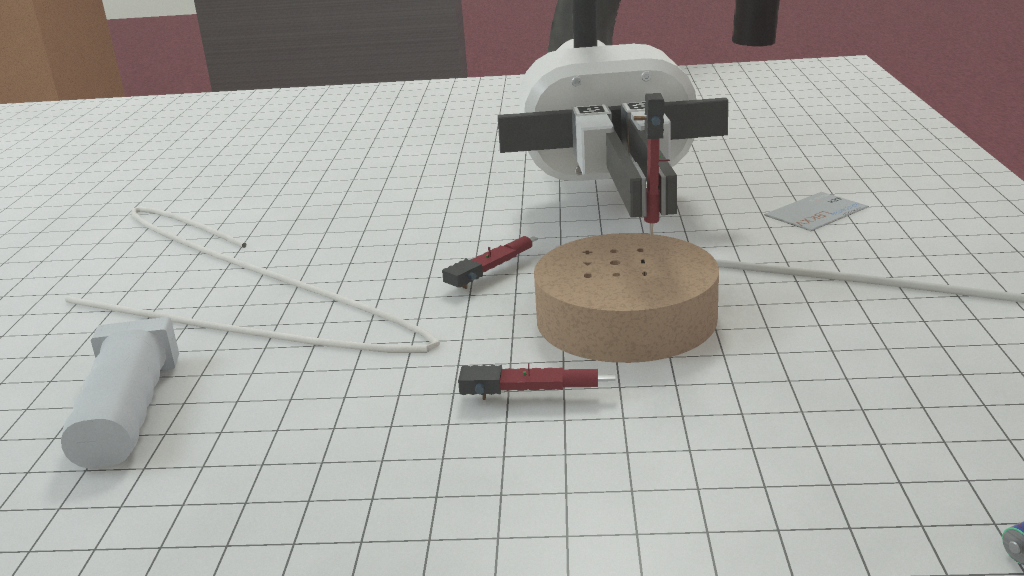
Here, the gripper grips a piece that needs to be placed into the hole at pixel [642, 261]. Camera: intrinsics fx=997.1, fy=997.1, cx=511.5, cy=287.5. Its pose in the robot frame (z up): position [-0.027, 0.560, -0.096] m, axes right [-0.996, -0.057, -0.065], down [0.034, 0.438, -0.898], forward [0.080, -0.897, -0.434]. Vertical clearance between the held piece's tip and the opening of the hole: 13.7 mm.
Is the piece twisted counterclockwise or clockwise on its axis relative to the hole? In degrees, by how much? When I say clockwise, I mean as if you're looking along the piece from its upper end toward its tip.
Hard to tell from this view: probably between 37° clockwise and 15° counterclockwise. A closer look or another angle would help.
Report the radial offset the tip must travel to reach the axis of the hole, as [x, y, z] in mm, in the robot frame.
[3.2, -4.0, 0.0]
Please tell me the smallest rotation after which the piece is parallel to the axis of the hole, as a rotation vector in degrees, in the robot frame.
[-1, 2, 0]
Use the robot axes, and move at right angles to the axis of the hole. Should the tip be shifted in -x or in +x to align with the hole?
+x
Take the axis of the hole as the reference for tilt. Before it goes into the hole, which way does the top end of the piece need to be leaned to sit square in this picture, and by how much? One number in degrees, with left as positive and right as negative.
2°
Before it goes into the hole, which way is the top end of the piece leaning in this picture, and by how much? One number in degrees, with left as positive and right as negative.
-2°
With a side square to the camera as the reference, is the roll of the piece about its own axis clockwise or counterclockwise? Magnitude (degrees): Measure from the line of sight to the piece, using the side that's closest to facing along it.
Hard to tell from this view: probably between 10° clockwise and 43° counterclockwise. A closer look or another angle would help.
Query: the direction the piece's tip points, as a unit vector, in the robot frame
[0.03, 0.02, -1.00]
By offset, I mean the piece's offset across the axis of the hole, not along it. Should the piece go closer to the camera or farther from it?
Farther
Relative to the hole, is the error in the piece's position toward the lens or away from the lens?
Toward the lens
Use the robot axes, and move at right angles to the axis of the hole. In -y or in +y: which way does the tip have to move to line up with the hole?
-y
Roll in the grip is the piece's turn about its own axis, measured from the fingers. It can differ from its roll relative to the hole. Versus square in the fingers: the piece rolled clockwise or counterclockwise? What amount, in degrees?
Can't tell exactly from this view: somewhere between 22° clockwise and 30° counterclockwise. I'd look again from closer, or from another side.
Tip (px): (651, 234)
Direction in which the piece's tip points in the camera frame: [0.03, 0.91, 0.42]
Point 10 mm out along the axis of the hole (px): (642, 239)
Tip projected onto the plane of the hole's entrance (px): (651, 265)
